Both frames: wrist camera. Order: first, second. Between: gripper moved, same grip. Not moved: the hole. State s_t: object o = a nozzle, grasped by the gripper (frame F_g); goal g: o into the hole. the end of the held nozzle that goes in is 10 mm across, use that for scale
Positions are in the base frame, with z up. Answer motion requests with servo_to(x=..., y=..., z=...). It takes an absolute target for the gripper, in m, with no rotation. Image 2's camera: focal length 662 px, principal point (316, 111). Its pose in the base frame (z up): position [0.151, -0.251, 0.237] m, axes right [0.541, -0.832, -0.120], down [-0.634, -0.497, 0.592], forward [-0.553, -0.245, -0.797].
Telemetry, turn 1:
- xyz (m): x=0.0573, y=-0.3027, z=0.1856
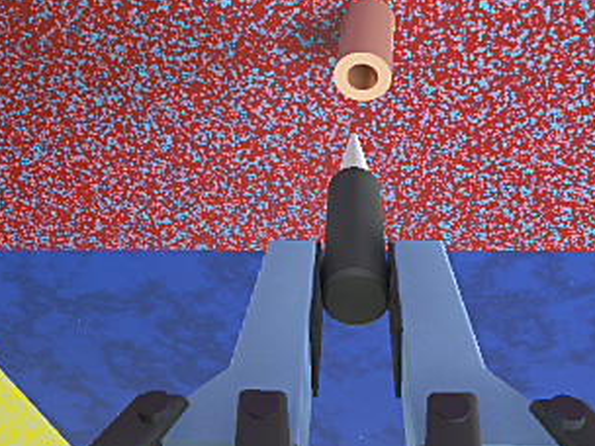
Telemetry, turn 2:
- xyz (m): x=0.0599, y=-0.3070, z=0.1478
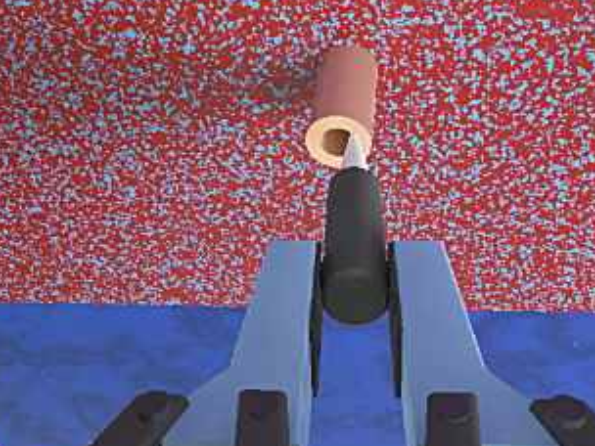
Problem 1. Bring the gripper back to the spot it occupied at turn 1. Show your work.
Now at x=0.0599, y=-0.3070, z=0.1478
Move by x=-0.0026, y=0.0043, z=0.0378
x: 0.0599 - 0.0026 = 0.0573
y: -0.3070 + 0.0043 = -0.3027
z: 0.1478 + 0.0378 = 0.1856
So: servo_to(x=0.0573, y=-0.3027, z=0.1856)

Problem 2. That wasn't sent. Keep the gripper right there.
servo_to(x=0.0599, y=-0.3070, z=0.1478)
